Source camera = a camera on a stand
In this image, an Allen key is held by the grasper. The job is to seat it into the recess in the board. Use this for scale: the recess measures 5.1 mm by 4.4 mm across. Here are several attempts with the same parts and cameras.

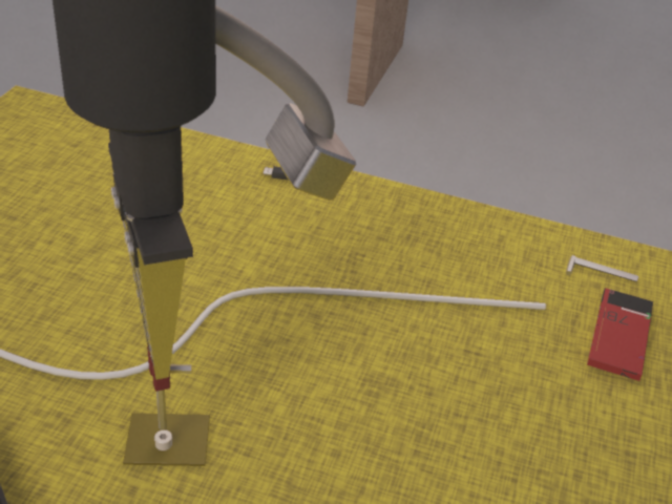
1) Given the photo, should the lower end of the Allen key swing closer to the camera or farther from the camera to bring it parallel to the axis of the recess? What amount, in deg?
0°

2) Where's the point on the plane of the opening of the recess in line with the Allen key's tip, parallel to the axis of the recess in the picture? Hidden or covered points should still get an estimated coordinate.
(163, 436)

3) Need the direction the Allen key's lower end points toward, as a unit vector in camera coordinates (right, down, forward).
[-0.08, 0.77, 0.63]

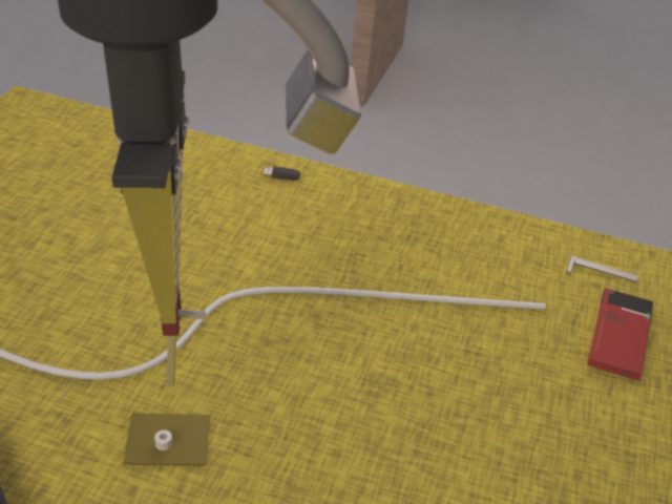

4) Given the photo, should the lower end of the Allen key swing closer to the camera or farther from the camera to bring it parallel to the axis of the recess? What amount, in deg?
farther, 6°

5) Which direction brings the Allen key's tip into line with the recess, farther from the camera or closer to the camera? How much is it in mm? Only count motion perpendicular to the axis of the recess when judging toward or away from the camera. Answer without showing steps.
closer, 1 mm

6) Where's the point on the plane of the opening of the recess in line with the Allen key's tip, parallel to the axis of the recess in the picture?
(173, 434)

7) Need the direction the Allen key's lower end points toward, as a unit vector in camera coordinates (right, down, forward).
[-0.12, 0.84, 0.53]

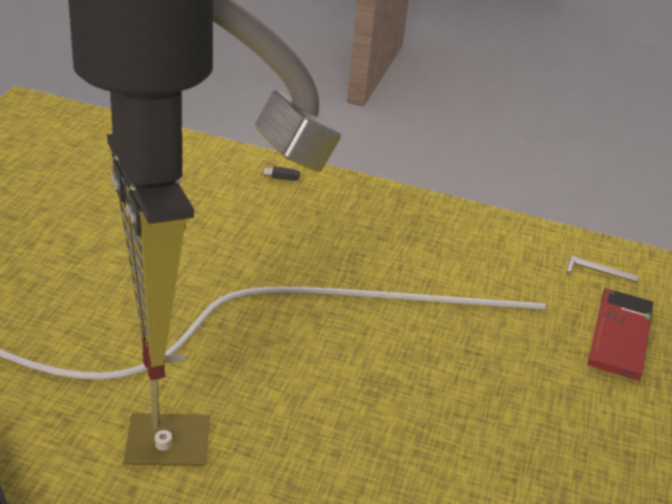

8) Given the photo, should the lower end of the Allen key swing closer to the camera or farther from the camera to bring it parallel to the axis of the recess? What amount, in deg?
farther, 8°

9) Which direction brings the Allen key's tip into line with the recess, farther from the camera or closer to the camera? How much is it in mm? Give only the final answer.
closer, 8 mm

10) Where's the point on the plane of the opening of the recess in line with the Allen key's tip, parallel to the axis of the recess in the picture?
(155, 426)

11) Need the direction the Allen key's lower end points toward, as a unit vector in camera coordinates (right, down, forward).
[-0.08, 0.85, 0.51]

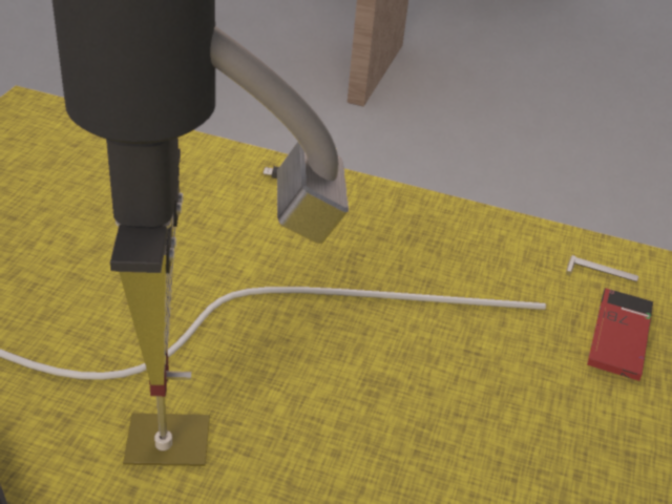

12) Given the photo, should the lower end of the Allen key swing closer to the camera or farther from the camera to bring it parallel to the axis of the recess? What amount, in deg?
0°

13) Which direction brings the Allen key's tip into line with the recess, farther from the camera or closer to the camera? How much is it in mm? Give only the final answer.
0 mm

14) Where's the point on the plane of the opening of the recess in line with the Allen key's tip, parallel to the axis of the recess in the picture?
(163, 436)

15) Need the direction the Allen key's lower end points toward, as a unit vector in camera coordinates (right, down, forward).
[-0.08, 0.77, 0.63]

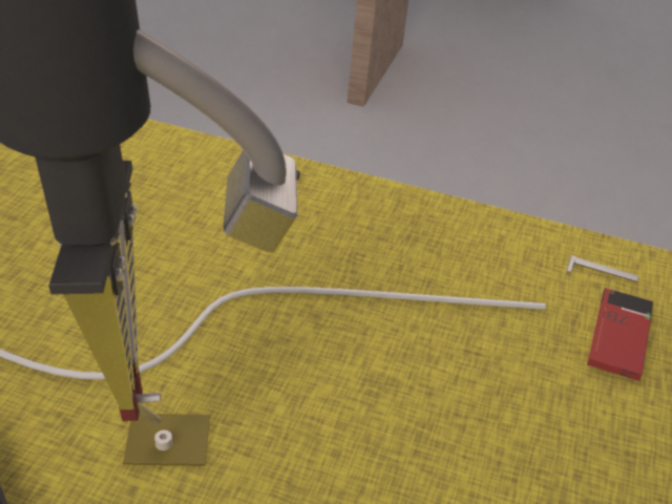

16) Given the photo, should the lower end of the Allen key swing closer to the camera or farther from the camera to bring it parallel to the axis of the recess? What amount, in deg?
closer, 25°

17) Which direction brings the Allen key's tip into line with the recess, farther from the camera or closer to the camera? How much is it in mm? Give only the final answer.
closer, 1 mm

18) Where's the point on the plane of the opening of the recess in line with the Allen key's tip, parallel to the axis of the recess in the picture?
(158, 434)

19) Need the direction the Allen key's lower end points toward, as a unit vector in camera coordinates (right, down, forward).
[0.13, 0.39, 0.91]

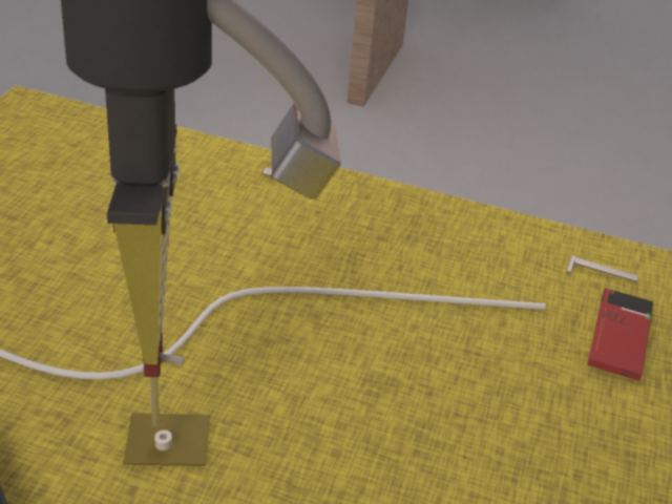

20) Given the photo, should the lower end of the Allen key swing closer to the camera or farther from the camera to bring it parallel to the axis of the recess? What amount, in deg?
farther, 8°

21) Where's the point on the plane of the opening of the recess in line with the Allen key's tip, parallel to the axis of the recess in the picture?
(156, 436)

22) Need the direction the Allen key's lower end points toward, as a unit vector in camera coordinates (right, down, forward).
[-0.07, 0.85, 0.52]

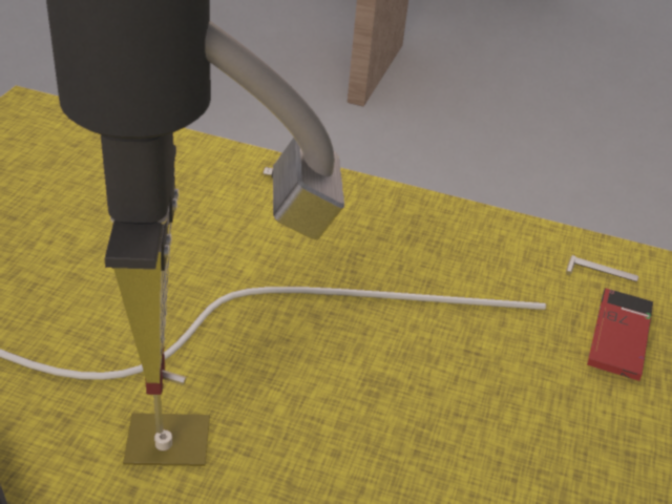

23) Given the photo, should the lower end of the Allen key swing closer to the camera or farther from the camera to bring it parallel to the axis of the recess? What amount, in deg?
0°

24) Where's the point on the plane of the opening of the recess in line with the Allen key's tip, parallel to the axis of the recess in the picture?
(160, 436)

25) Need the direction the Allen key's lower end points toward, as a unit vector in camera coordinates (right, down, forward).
[-0.08, 0.77, 0.64]

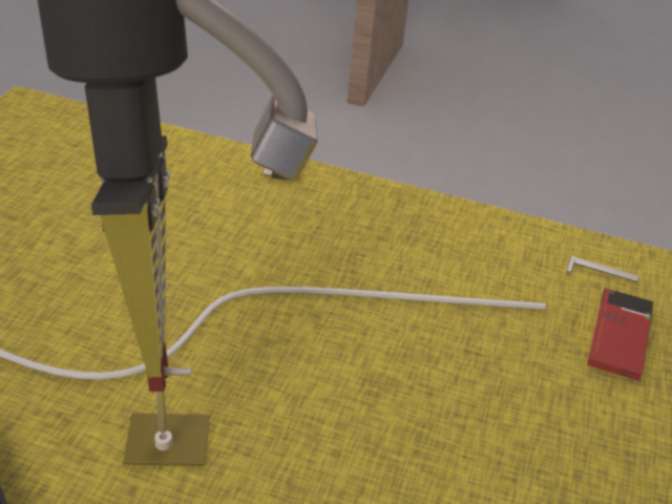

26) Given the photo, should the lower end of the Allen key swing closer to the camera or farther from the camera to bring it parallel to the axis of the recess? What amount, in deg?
0°

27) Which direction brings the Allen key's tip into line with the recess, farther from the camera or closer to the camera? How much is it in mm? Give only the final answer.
0 mm

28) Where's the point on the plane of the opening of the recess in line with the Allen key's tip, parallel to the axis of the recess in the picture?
(163, 436)

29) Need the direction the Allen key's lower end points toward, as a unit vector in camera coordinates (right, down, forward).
[-0.08, 0.77, 0.63]
